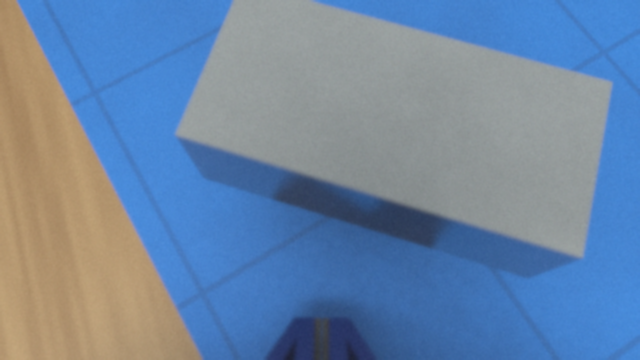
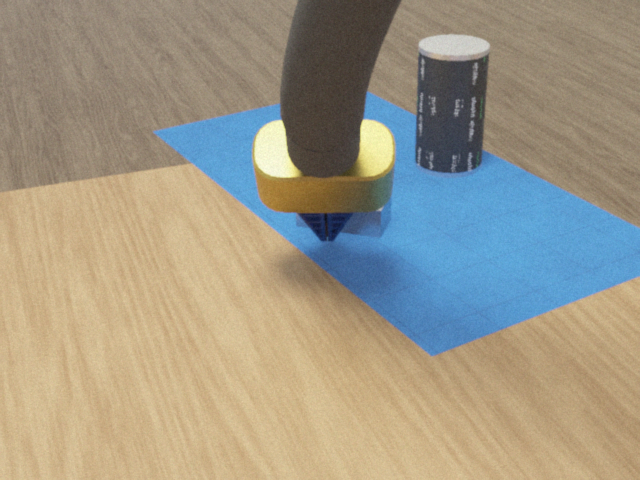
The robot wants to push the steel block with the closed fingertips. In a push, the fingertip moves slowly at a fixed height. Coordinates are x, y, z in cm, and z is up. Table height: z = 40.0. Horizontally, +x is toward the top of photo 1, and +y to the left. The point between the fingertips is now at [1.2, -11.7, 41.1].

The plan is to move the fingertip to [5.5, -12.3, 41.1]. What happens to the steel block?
It slides, and turns clockwise by about 20° (seen from above).

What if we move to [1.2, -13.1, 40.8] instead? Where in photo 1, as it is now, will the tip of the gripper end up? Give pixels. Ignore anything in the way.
[393, 345]

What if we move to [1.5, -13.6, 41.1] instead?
[420, 328]

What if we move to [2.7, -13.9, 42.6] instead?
[446, 252]
